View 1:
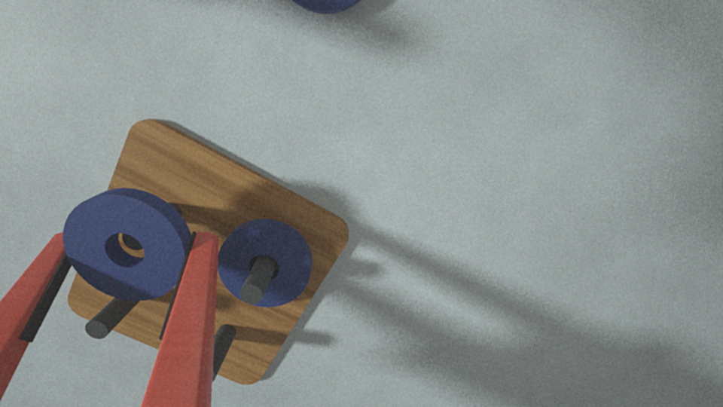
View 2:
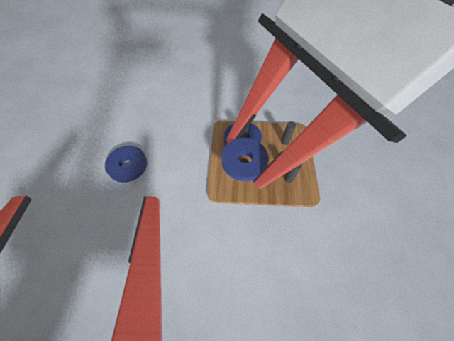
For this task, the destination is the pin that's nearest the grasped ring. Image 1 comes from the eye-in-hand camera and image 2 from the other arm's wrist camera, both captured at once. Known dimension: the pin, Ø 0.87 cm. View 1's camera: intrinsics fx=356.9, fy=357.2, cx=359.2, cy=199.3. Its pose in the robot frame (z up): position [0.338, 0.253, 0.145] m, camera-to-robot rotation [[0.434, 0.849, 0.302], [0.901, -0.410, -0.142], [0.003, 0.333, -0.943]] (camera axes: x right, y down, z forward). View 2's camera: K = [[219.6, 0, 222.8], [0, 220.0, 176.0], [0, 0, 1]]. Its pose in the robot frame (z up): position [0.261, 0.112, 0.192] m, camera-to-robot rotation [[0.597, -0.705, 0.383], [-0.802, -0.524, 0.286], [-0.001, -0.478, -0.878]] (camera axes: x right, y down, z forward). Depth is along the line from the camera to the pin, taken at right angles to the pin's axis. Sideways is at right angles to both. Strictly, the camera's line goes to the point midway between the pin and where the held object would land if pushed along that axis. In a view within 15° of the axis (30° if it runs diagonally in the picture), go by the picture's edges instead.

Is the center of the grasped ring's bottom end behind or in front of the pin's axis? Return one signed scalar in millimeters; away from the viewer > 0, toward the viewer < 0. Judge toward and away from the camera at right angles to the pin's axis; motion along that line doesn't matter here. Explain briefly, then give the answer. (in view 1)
View 1: leading end at (137, 241), pin at (134, 239)
View 2: leading end at (244, 161), pin at (244, 162)
Let g be the gap along the axis, d the offset away from view 1's camera, and s the offset downward in view 1
s ≈ 1.0 mm
In view 1 it looks -0.3 mm out along the axis: 0.64 g + 0.76 d = -0.3
In view 2 it looks -0.2 mm across the axis (right is positive): 0.96 d + 0.29 s = -0.2
Solving: g = 0.1 mm, d = -0.5 mm
=> -0.5
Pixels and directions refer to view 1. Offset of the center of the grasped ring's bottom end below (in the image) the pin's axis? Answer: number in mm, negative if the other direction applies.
1.0
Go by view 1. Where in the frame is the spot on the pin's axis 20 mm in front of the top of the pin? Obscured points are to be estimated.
(94, 268)
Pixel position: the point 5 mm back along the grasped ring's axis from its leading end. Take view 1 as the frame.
(128, 247)
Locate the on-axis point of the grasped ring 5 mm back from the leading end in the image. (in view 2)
(244, 158)
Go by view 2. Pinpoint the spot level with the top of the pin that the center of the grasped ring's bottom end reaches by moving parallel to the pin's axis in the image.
(244, 161)
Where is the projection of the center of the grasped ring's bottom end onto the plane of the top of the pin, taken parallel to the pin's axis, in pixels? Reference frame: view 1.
(137, 240)
